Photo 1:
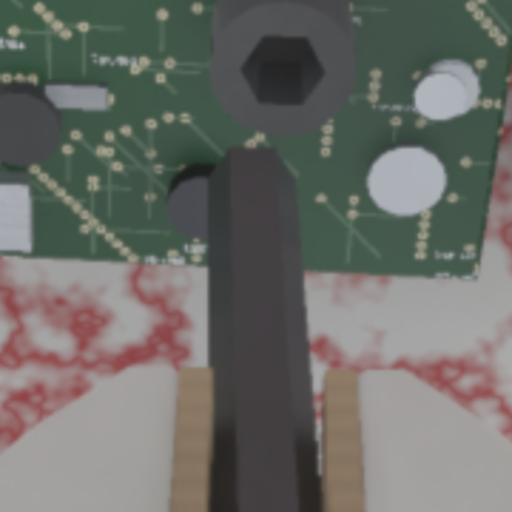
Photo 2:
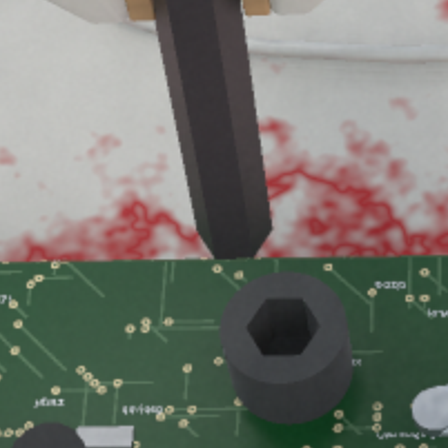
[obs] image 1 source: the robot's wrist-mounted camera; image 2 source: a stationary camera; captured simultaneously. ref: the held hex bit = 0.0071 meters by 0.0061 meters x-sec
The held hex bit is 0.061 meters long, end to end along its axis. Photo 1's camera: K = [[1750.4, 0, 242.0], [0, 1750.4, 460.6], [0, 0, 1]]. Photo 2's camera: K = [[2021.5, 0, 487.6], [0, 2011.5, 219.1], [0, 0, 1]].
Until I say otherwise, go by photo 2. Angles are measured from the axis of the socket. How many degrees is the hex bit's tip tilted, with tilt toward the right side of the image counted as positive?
-1.9°

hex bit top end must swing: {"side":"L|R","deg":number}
{"side":"L","deg":1.9}

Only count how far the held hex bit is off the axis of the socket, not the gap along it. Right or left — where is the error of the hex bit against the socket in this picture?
Left

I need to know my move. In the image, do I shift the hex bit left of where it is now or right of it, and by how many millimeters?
Right of it, 3 mm

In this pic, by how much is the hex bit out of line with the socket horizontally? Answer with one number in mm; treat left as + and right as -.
+3 mm
